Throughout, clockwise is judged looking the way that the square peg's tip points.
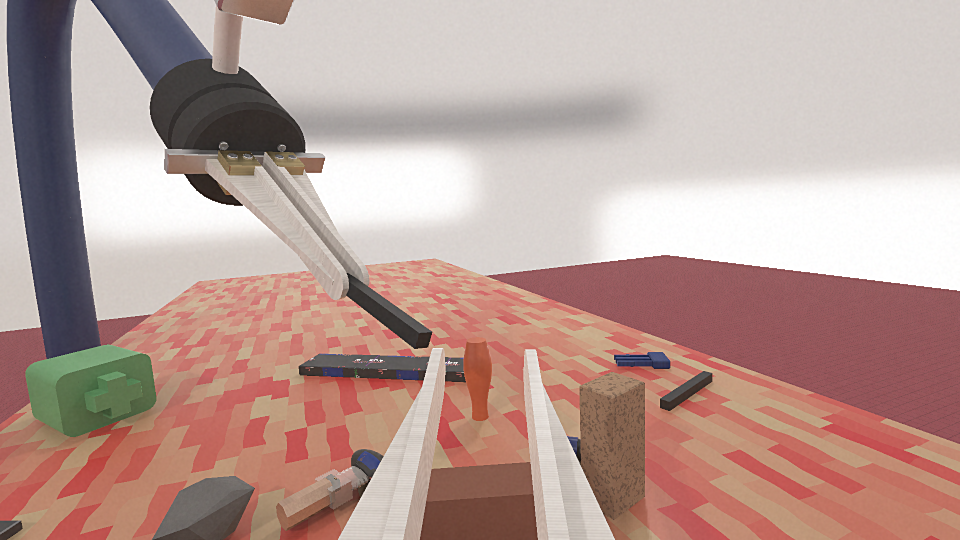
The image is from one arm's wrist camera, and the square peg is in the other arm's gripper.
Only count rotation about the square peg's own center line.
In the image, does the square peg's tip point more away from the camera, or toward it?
Toward

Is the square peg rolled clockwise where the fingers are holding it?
No
